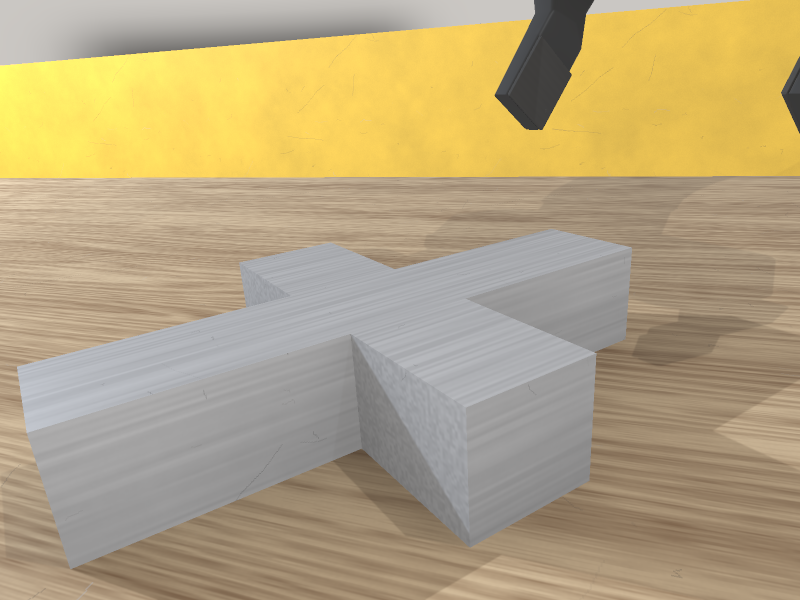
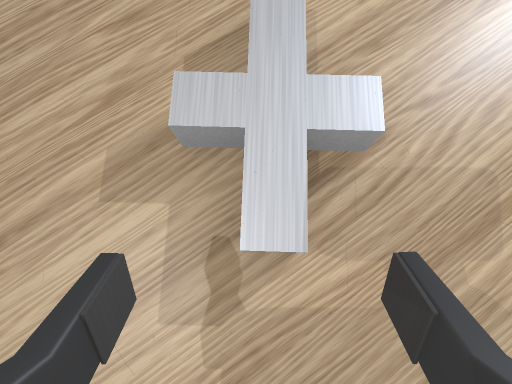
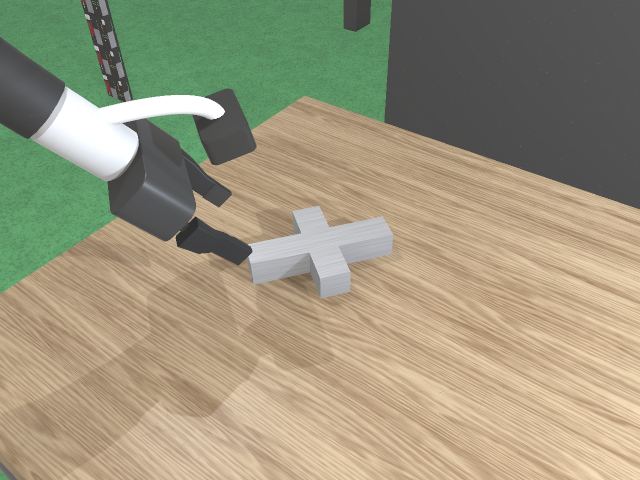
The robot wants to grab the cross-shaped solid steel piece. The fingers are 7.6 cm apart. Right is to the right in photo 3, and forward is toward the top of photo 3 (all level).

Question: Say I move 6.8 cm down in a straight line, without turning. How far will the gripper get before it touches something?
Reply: About 5.3 cm
